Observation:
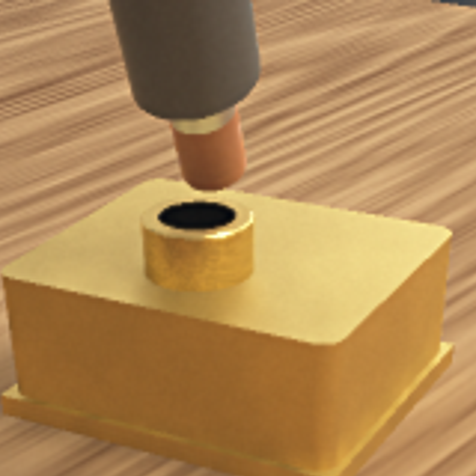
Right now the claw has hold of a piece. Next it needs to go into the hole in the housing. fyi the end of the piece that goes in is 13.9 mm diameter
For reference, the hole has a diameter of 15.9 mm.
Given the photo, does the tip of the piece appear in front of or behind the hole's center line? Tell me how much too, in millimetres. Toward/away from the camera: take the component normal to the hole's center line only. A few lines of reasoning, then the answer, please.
Tip at (214, 169), hole at (197, 215)
Gap along the axis ≈ 5.5 mm
Pushed straight in, it lands at (215, 196)
Its miss has a component of 18.1 px away from the viewer
Scale that way ≈ 1.73 px/mm
Offset = 18.1 / 1.73 = 10.5 mm
Final answer: behind, 10.5 mm
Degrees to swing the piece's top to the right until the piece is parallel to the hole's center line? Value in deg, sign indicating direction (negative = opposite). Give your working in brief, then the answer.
Tip at (214, 169)
30 mm back along its center line: (187, 34)
If it were straight, that would be at (210, 7)
The difference has a component of 23.9 px to the left
At about 5.25 px/mm, that's 23.9 / 5.25 = 4.6 mm
Its top leans asin(4.6 / 30) = 9° that way, so its tip points to the right
Final answer: 9
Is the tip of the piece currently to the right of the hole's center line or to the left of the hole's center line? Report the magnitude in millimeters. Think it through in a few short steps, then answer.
Tip at (214, 169), hole at (197, 215)
Gap along the axis ≈ 5.5 mm
Pushed straight in, it lands at (215, 196)
Its miss has a component of 18.3 px to the right
Scale that way ≈ 4.77 px/mm
Offset = 18.3 / 4.77 = 3.8 mm
Final answer: right, 3.8 mm
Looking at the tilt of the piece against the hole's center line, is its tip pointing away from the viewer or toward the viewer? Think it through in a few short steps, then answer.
If it were straight, the piece would be seen about 72° from end-on
It's seen about 52° from end-on
Its top leans 72 - 52 = 20° toward the viewer, so its tip points away from the viewer
Final answer: away
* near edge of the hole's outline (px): (197, 229)
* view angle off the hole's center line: 70°
